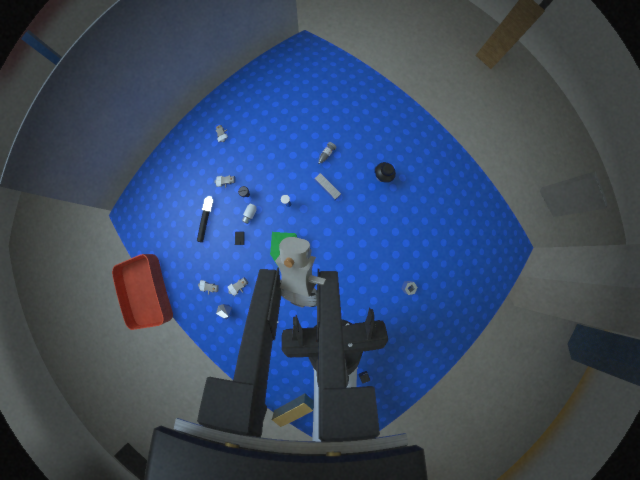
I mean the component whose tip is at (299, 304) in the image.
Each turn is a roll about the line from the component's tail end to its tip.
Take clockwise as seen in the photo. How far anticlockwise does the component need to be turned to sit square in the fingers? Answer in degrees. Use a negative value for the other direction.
21
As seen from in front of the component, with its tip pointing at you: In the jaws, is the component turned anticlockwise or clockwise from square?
anticlockwise
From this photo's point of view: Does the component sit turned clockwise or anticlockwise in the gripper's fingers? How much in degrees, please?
21° clockwise
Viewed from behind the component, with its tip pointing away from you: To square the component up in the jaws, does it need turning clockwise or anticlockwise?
anticlockwise
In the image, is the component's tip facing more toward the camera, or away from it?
away
